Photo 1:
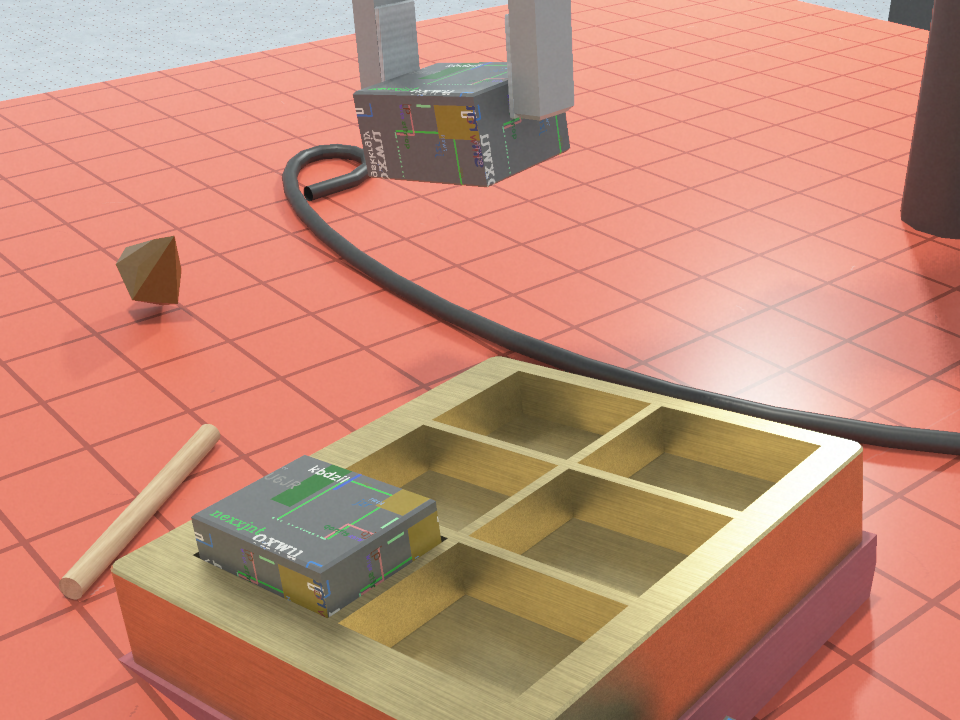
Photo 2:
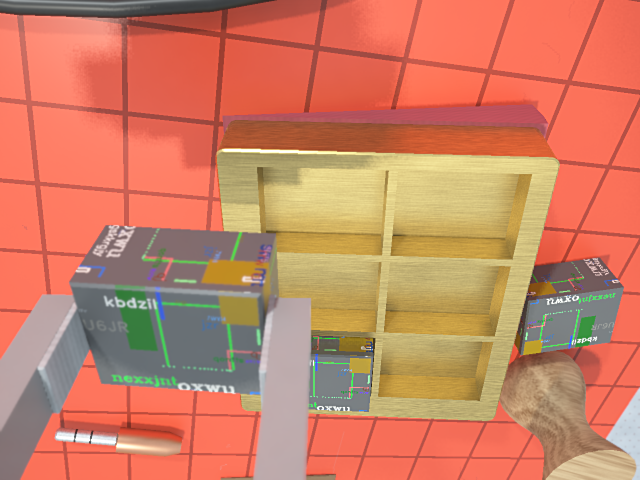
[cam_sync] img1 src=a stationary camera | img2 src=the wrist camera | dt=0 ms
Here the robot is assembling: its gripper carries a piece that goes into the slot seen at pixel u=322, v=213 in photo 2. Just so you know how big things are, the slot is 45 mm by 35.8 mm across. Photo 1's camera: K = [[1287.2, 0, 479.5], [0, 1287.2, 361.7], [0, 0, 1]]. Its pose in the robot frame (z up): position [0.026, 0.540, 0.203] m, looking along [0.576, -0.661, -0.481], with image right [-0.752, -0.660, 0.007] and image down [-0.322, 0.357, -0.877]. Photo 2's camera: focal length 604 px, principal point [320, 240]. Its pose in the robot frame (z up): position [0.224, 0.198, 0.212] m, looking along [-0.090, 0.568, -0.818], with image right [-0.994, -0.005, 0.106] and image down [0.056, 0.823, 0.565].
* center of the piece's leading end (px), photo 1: [468, 164]
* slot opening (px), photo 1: [540, 411]
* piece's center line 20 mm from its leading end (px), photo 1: [456, 89]
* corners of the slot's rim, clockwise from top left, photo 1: [431, 419], [518, 370], [651, 403], [566, 459]
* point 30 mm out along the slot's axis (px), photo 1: [529, 304]
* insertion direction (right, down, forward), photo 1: [0.11, 0.92, 0.39]
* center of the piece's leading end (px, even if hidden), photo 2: [198, 279]
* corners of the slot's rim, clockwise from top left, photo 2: [256, 166], [388, 170], [382, 255], [261, 251]
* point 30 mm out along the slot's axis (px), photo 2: [318, 263]
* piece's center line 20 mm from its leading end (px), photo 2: [177, 333]
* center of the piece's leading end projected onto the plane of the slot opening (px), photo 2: [235, 172]
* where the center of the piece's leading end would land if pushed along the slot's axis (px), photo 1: [492, 368]
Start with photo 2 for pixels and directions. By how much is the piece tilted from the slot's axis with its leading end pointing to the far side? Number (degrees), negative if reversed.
-2
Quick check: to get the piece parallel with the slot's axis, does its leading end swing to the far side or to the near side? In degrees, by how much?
far side, 2°
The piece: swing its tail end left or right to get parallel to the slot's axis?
right
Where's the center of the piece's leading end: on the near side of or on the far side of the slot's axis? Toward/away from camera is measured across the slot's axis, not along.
near side
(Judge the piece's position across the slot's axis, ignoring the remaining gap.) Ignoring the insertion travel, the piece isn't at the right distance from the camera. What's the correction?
Move it farther from the camera.
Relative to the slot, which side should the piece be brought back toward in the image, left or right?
Right
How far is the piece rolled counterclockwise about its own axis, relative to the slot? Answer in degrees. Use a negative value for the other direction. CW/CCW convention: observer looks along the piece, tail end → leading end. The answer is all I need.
0
